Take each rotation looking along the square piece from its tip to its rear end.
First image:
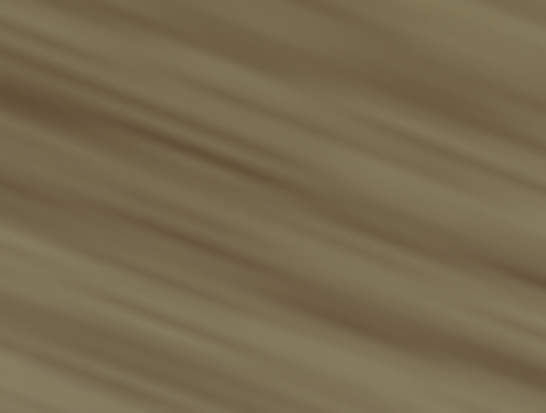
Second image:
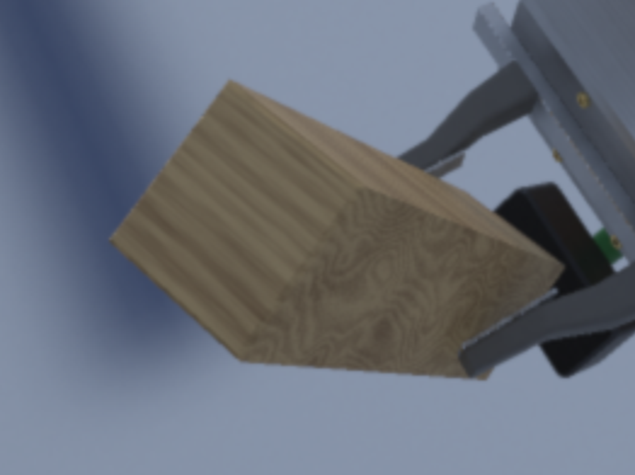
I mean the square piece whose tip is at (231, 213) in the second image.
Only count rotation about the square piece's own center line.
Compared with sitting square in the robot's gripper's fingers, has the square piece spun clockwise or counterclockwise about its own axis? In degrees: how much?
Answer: Counterclockwise, 19°
